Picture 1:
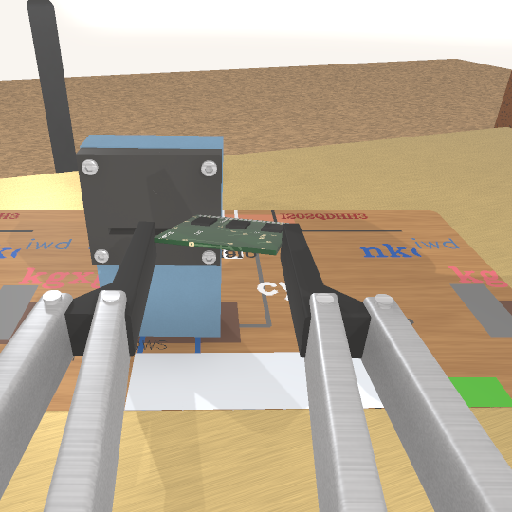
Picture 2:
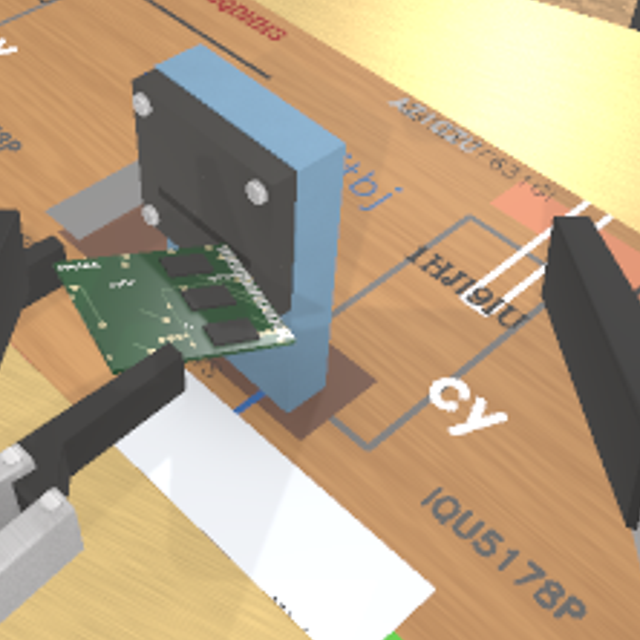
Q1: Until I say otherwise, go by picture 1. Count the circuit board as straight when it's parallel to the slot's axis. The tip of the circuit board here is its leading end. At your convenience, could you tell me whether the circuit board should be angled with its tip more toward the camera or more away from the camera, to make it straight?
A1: Toward
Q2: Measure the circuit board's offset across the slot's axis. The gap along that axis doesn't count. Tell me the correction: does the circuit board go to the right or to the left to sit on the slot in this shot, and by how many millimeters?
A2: To the left, 39.0 millimeters
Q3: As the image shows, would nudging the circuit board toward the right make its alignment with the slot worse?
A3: Yes
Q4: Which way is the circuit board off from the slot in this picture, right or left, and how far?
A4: Right, 39.0 mm
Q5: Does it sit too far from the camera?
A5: No.
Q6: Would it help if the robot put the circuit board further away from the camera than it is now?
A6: Yes
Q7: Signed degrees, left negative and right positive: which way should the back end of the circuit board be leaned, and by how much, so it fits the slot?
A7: +16°
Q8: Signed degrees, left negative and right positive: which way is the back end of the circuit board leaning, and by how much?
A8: -16°
